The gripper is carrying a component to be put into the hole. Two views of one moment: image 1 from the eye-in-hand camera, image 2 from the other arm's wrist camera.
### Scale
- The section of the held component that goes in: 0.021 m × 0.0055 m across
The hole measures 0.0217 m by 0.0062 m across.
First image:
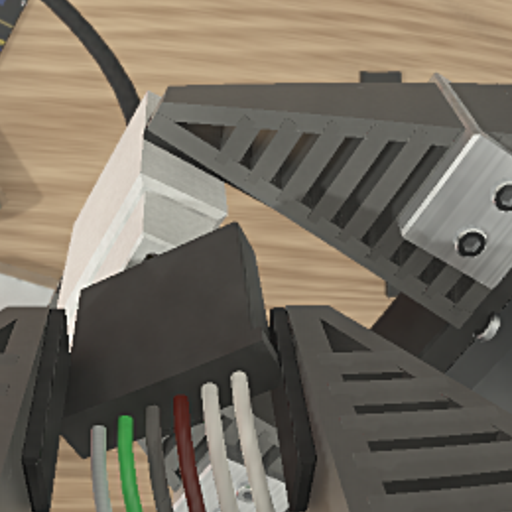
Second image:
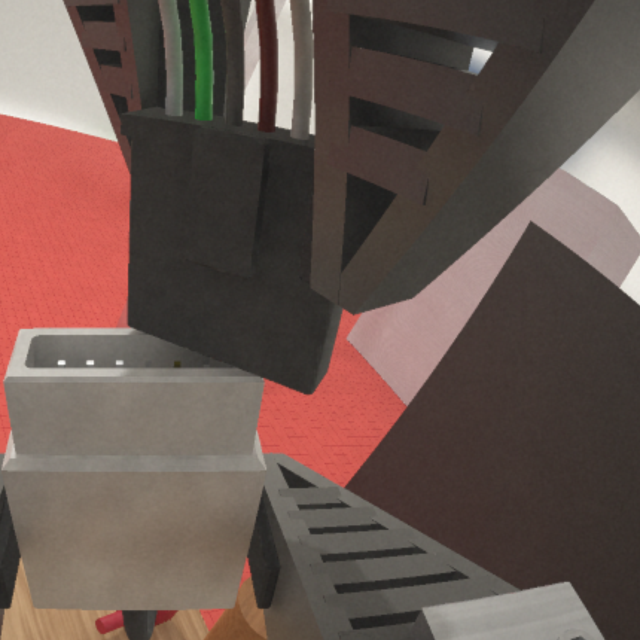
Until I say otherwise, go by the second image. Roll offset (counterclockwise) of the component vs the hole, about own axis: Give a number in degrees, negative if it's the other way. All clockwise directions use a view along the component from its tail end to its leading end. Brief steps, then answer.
Across its leading end, its midline runs from [139, 316] to [320, 384]
Matched to the hole, that would run from [121, 345] to [321, 351]
So it's rolled about 34° clockwise
Answer: -34
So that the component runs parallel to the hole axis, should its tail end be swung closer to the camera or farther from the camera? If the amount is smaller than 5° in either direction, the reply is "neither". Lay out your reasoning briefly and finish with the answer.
Leading end at [224, 348]
20 mm back along its center line: [247, 154]
If it were straight, that would be at [241, 154]
The difference has a component of 0.3 px farther from the camera
At about 2.81 px/mm, that's 0.3 / 2.81 = 0.1 mm
Its tail end leans asin(0.1 / 20) = 0° that way
Answer: neither
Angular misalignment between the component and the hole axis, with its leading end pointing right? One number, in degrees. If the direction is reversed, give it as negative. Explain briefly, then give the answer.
Leading end at [224, 348]
20 mm back along its center line: [247, 154]
If it were straight, that would be at [241, 154]
The difference has a component of 5.8 px right
At about 11.53 px/mm, that's 5.8 / 11.53 = 0.5 mm
Its tail end leans asin(0.5 / 20) = 1° that way, so its leading end points left
Answer: -1
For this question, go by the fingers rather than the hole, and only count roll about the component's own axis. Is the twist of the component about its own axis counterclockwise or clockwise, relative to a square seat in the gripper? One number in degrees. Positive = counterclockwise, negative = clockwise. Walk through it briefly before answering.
Across its leading end, its midline runs from [139, 316] to [320, 384]
Square in the fingers, that would run from [171, 303] to [290, 405]
So it's rolled about 28° counterclockwise
Answer: +28
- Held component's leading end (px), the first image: [166, 272]
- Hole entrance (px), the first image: [131, 323]
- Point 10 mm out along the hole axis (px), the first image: [128, 378]
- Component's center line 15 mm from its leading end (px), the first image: [166, 354]
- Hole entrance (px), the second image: [133, 350]
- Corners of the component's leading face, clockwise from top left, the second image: [124, 327], [152, 307], [328, 371], [310, 398]
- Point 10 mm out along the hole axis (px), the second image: [133, 260]
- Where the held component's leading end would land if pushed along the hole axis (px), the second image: [224, 351]
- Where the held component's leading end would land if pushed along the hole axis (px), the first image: [166, 270]
